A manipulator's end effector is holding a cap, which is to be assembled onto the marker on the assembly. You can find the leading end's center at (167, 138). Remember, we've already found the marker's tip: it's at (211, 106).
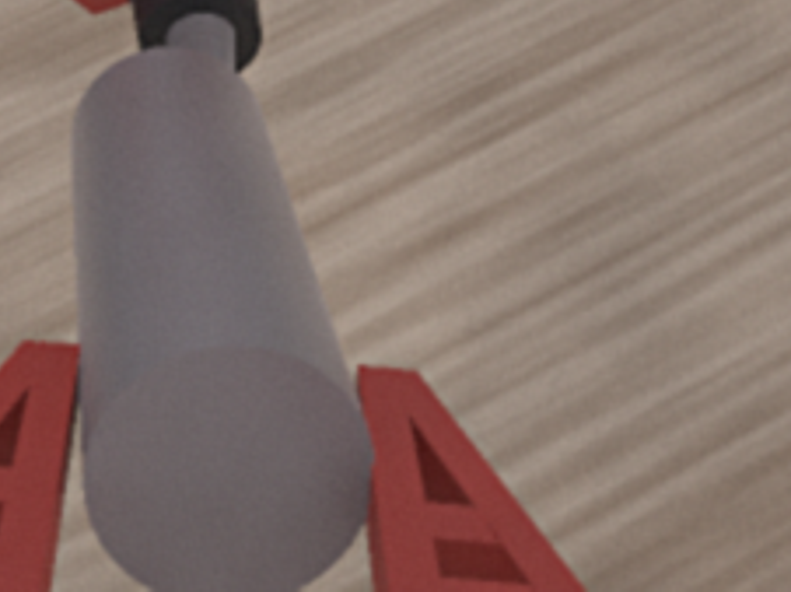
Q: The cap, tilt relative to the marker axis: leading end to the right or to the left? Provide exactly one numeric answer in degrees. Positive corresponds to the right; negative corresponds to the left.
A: -2
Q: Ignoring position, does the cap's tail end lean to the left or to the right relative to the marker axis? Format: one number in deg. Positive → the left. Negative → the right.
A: -2
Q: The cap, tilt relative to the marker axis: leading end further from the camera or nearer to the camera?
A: further
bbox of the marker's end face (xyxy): [189, 89, 232, 122]
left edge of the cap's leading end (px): (71, 152)
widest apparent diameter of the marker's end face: 44 px
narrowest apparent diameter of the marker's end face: 32 px
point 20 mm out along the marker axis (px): (235, 259)
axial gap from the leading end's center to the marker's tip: 4.2 mm
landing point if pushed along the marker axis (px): (164, 108)
